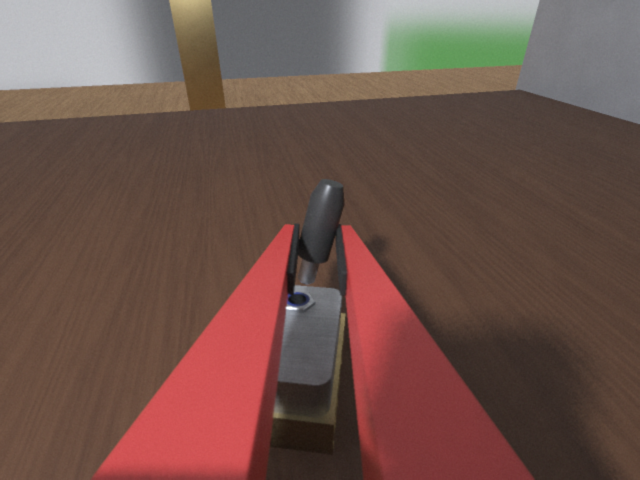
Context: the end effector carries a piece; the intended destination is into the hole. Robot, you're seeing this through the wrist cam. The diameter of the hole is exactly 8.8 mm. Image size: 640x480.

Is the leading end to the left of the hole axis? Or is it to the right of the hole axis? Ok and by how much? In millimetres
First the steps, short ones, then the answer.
Leading end at [305, 280], hole at [297, 299]
Gap along the axis ≈ 8.3 mm
Pushed straight in, it lands at [305, 296]
Its miss has a component of 8.4 px to the right
Scale that way ≈ 2.13 px/mm
Offset = 8.4 / 2.13 = 3.9 mm
Answer: 3.9 mm right
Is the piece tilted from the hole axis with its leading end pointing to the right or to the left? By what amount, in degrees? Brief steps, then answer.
Leading end at [305, 280]
30 mm back along its center line: [321, 222]
If it were straight, that would be at [305, 221]
The difference has a component of 15.8 px to the right
At about 2.33 px/mm, that's 15.8 / 2.33 = 6.8 mm
Its tail end leans asin(6.8 / 30) = 13° that way, so its leading end points to the left
Answer: 13° left
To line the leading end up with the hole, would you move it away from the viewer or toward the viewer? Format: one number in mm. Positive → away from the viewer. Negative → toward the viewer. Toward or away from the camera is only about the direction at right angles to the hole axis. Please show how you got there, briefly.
Leading end at [305, 280], hole at [297, 299]
Gap along the axis ≈ 8.3 mm
Pushed straight in, it lands at [305, 296]
Its miss has a component of 3.0 px away from the viewer
Scale that way ≈ 1.2 px/mm
Offset = 3.0 / 1.2 = 2.5 mm
Answer: -2.5
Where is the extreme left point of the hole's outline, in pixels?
[287, 299]
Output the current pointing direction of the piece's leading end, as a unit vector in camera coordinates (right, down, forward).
[-0.24, 0.88, 0.42]
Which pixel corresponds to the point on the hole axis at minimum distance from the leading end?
[297, 283]
